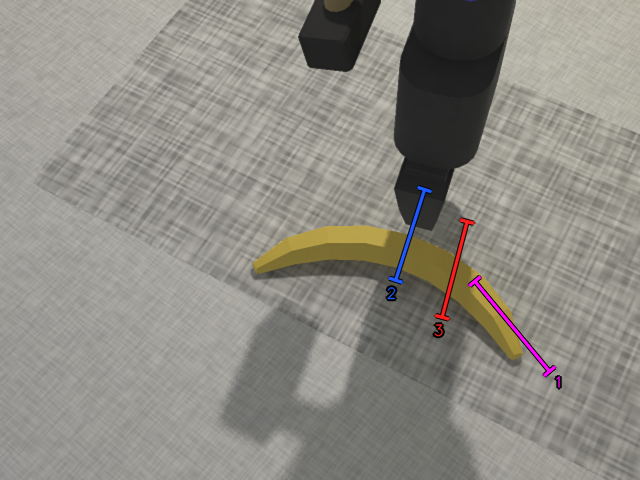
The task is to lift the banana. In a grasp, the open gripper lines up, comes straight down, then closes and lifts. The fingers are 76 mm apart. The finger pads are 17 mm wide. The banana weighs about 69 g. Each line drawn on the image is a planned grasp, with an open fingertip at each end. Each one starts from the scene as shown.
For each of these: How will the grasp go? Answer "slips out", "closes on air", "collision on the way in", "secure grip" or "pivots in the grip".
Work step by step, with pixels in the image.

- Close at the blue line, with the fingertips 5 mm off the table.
Open fingertips: (395, 280) and (424, 189)
Way in: clear.
The fingers overlap it by 19 mm from their tips.
Width at the pads: 27 mm
Once gripped, the pads press on it head-on.
Weight: about 69 g
Center of mass: (398, 264), 11 mm horizontally from the middle of where it's gripped
The pads can hold that.
Answer: secure grip

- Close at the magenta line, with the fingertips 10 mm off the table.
Open fingertips: (474, 281) and (549, 371)
Way in: a finger hits the banana at (464, 272).
Answer: collision on the way in
